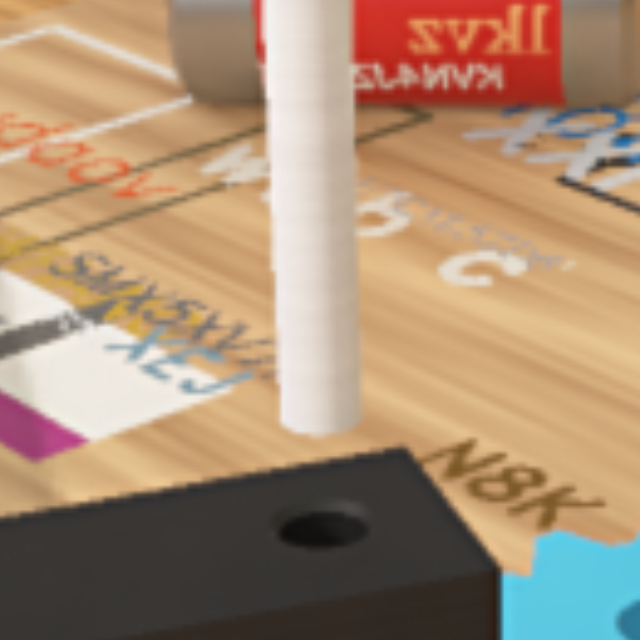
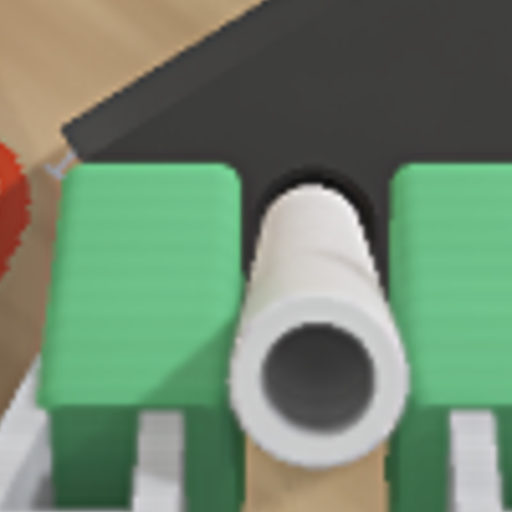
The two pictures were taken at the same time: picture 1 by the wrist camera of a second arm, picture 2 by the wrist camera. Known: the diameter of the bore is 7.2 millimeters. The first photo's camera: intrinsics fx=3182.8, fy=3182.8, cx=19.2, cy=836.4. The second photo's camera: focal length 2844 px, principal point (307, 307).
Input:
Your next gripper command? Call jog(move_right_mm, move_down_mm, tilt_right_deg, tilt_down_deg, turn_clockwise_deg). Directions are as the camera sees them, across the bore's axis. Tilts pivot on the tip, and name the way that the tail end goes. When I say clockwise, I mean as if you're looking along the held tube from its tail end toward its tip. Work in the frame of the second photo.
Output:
jog(0.2, 0.2, 0, 0, 0)

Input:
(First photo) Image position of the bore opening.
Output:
(323, 523)

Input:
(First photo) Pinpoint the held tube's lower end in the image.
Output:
(321, 417)

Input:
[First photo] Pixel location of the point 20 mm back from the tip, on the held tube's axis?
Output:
(313, 176)

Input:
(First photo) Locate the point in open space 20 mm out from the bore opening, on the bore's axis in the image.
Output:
(315, 292)

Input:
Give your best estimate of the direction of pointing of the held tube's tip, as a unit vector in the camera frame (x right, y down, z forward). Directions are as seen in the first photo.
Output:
[0.08, 0.84, 0.53]

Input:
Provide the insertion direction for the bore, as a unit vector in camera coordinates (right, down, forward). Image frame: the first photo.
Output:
[0.08, 0.84, 0.53]

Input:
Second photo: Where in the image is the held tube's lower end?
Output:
(310, 235)

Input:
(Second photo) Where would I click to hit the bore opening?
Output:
(314, 229)

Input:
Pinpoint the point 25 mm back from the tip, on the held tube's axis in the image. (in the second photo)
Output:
(312, 262)

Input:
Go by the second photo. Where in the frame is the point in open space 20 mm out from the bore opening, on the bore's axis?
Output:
(315, 248)

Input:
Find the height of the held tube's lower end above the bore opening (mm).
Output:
9.5 mm

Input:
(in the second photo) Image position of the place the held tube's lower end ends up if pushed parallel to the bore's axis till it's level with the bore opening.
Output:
(310, 227)

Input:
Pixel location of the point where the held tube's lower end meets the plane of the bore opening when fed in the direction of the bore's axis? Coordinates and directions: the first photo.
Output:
(325, 524)
